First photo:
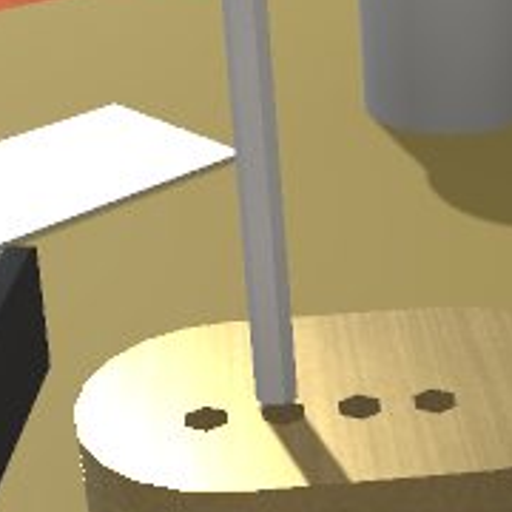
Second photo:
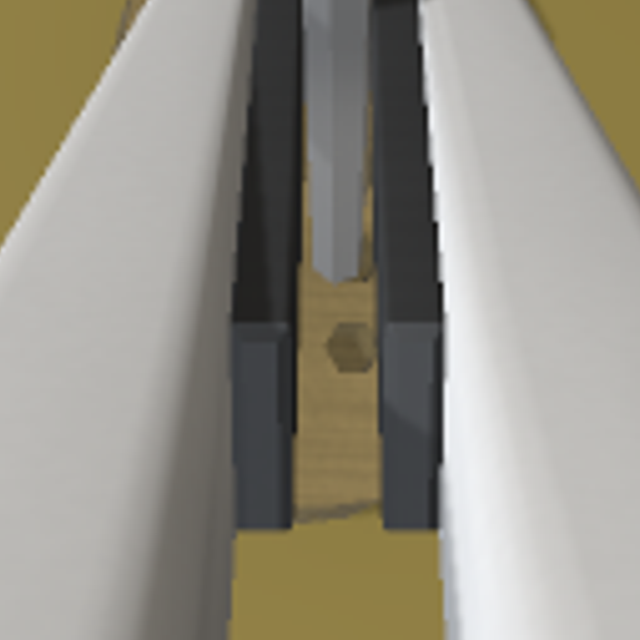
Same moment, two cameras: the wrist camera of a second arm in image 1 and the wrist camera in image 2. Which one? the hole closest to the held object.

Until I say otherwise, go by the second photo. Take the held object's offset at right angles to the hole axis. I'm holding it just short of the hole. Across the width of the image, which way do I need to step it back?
To the right.
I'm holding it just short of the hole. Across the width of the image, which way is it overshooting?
To the left.
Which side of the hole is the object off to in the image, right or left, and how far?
Left, 1.3 mm
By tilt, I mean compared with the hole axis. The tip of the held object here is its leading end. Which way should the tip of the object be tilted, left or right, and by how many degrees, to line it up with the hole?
Left, 14 degrees
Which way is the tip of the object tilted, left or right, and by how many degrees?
Right, 14 degrees
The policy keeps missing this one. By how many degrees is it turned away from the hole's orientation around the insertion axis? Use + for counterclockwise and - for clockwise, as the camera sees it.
20°
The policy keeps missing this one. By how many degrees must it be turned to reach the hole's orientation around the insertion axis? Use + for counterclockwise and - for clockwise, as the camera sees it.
-20°
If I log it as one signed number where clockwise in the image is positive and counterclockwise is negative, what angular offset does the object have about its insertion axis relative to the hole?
-20°
